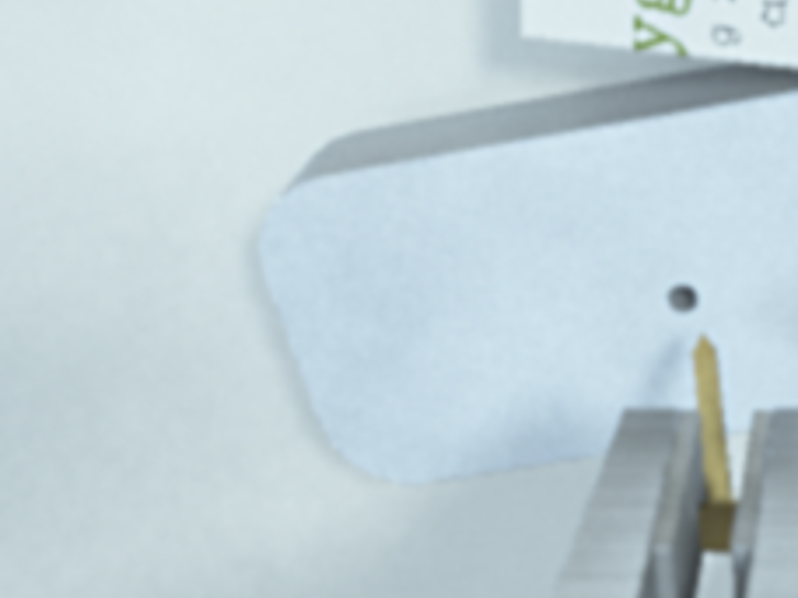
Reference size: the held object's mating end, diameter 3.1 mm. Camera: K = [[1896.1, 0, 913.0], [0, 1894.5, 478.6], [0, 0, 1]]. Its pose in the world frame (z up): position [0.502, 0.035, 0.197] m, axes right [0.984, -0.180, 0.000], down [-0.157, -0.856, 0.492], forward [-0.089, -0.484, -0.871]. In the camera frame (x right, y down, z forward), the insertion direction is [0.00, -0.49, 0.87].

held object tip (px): (702, 334)
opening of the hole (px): (683, 298)
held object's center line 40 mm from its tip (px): (721, 525)
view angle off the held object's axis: 30 deg
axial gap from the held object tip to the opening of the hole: 7.3 mm
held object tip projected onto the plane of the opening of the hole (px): (708, 309)
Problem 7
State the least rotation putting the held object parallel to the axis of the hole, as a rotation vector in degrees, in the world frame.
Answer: [-6, -7, 0]
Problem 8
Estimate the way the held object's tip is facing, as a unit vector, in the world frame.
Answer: [-0.12, 0.11, -0.99]
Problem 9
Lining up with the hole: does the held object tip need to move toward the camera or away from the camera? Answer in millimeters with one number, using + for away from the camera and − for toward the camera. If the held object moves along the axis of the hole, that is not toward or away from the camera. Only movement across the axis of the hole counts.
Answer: -0.6
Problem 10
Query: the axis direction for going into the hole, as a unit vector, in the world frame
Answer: [0.00, 0.00, -1.00]
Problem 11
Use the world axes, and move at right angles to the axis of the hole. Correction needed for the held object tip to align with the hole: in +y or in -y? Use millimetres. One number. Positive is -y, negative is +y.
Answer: -2.0
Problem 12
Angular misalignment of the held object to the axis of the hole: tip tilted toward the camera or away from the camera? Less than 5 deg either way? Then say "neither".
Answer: neither
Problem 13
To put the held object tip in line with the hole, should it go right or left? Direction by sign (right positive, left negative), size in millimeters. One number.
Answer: -3.3
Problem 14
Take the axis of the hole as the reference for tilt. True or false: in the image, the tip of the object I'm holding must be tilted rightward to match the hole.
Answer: True
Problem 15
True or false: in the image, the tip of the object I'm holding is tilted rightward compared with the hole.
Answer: False
